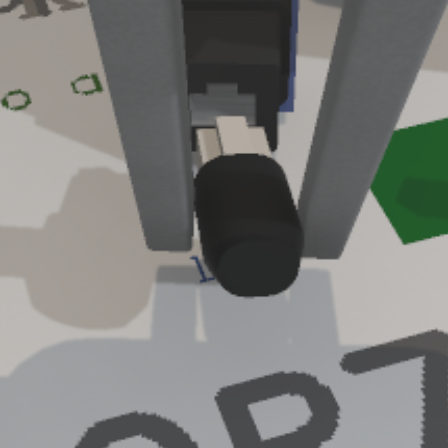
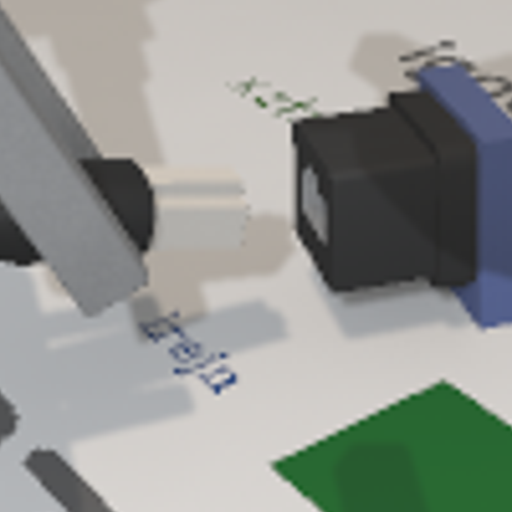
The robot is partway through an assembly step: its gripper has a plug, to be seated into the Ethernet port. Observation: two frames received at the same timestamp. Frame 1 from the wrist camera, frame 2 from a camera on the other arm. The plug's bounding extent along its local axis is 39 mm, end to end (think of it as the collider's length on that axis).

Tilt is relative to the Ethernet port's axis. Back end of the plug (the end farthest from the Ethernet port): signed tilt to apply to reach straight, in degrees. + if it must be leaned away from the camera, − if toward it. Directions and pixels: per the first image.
14°
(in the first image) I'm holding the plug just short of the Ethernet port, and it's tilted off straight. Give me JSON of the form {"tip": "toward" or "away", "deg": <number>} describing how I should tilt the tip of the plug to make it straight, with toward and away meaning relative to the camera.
{"tip": "toward", "deg": 14}
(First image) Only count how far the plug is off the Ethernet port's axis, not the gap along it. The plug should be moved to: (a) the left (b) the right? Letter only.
a
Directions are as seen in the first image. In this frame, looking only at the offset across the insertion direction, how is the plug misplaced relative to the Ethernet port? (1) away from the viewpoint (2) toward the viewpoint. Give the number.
2
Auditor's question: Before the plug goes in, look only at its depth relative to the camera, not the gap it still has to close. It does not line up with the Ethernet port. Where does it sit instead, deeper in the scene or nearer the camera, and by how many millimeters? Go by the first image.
Nearer the camera, 2.9 mm
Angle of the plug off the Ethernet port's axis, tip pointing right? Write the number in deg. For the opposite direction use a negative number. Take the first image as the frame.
-8
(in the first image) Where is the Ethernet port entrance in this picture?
(222, 109)
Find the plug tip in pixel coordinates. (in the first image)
(229, 144)
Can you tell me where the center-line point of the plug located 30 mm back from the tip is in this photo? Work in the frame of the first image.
(250, 236)
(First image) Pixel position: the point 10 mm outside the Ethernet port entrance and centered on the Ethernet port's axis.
(220, 145)
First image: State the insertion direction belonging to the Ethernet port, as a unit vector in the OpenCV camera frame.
[0.05, -0.82, 0.57]
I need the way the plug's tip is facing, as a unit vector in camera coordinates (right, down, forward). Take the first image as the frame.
[-0.10, -0.66, 0.74]
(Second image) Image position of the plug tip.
(231, 207)
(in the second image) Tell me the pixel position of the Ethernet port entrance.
(312, 205)
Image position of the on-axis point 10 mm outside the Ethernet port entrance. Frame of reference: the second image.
(248, 215)
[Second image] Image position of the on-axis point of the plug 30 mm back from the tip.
(35, 211)
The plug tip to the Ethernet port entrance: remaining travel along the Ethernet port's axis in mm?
13.0 mm
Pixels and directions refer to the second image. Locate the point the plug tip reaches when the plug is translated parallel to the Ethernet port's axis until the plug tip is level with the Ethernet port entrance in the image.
(315, 194)
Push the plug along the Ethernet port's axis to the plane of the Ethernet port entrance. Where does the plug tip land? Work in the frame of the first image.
(232, 97)
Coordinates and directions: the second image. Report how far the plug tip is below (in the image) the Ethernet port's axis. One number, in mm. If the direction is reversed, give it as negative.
-1.6
